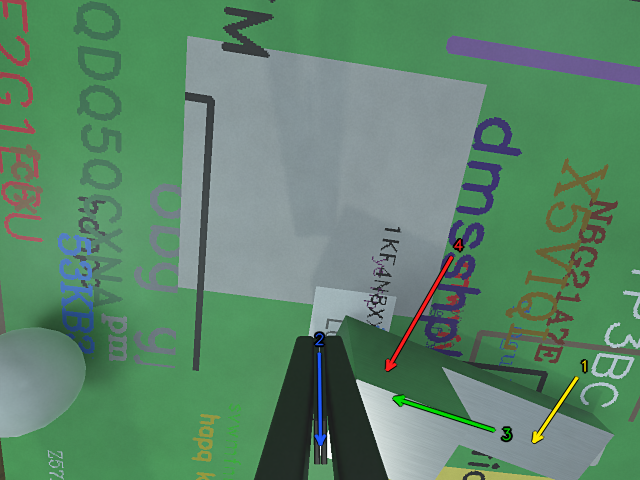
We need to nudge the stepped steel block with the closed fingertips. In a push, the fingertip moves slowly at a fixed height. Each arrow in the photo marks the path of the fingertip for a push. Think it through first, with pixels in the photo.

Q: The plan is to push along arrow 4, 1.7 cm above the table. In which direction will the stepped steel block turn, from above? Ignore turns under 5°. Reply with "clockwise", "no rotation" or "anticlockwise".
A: Center of mass: (432, 404)
Path: (451, 257) to (387, 369)
Looking along the push, its line passes 2.8 cm right of the center of mass.
Pushing on the right turns it counterclockwise.
Answer: anticlockwise
